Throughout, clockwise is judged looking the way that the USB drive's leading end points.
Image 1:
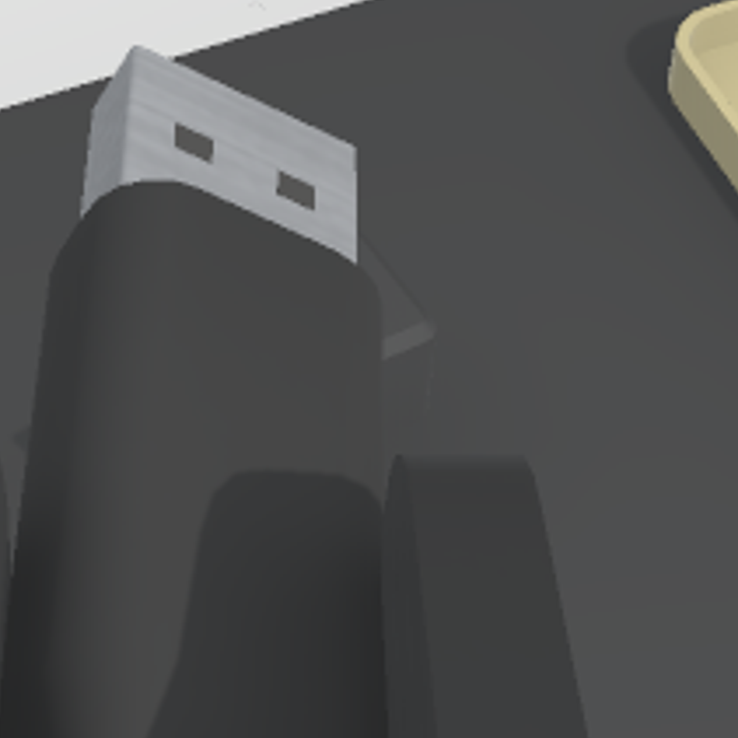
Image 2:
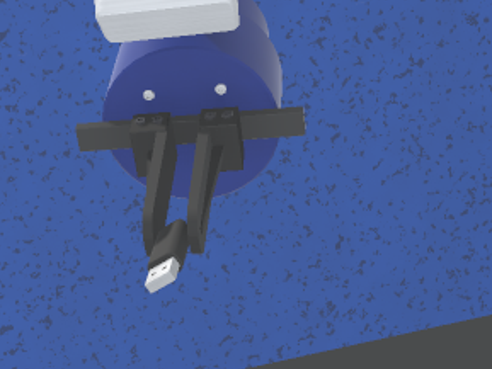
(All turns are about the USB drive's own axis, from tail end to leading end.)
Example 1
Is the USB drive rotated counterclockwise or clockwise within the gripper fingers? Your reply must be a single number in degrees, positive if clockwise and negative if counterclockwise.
28
